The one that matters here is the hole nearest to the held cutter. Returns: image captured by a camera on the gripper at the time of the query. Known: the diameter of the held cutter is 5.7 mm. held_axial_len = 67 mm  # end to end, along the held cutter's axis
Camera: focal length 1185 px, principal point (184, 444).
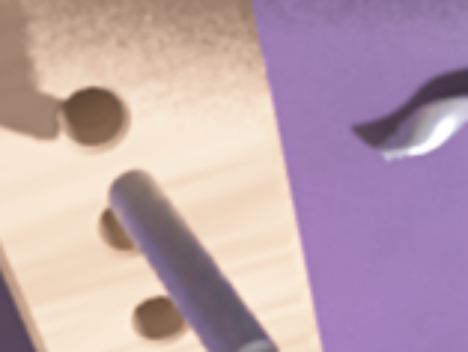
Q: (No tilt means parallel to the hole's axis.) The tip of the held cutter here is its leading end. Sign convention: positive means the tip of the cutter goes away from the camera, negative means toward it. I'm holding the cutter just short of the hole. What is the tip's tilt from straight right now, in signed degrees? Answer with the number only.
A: -4

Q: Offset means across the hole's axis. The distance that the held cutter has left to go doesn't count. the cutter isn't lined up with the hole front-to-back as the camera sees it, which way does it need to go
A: forward, toward the camera

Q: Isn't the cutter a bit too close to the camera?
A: No

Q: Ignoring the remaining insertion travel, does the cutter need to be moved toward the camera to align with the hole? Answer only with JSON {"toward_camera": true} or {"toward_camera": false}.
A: {"toward_camera": true}

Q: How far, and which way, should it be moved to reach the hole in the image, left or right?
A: 2.4 mm left

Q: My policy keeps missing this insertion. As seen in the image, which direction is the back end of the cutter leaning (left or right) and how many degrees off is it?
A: Right, 15 degrees
